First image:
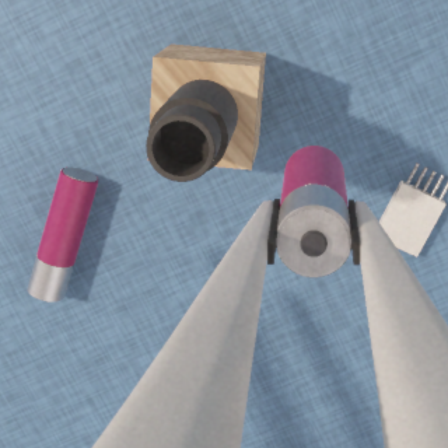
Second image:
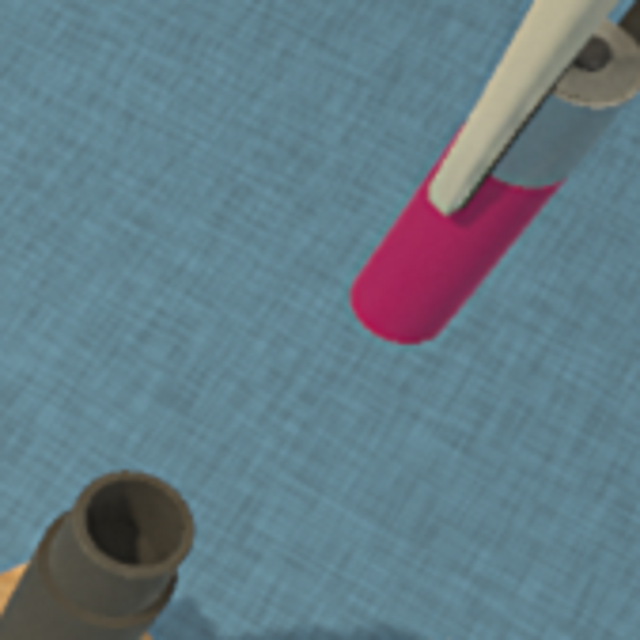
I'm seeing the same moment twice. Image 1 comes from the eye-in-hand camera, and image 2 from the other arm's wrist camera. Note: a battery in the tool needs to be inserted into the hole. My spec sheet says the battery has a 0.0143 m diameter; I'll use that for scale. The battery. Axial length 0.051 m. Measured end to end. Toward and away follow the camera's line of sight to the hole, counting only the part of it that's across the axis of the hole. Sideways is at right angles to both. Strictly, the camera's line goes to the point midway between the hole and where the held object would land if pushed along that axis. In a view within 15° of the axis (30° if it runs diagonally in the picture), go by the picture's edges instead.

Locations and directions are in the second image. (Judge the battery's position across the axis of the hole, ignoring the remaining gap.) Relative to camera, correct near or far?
Near

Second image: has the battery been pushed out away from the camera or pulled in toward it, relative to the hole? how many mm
pushed out away from the camera, 34.3 mm

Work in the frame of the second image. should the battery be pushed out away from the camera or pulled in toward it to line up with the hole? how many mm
pulled in toward the camera, 34.3 mm

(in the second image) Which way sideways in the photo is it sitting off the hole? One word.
right

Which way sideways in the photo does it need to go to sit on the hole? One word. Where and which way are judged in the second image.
left
